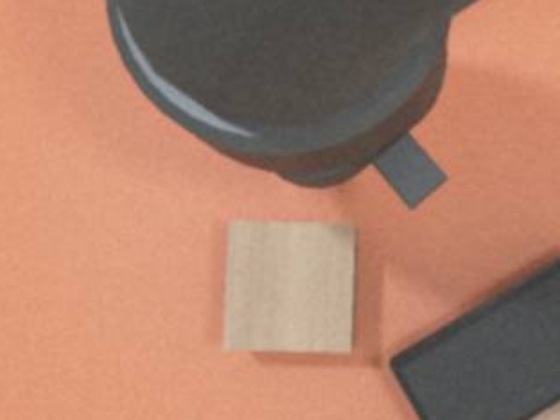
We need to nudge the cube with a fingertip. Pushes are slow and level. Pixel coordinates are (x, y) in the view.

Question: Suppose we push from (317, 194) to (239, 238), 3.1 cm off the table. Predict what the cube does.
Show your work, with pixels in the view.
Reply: In the view, it goes mostly left.
The center of mass is at (295, 285).
The push's line passes above the center of mass.
Pushing left, above the center of mass, turns it counterclockwise.
Answer: It slides, and turns counterclockwise by about 25° (seen from above).
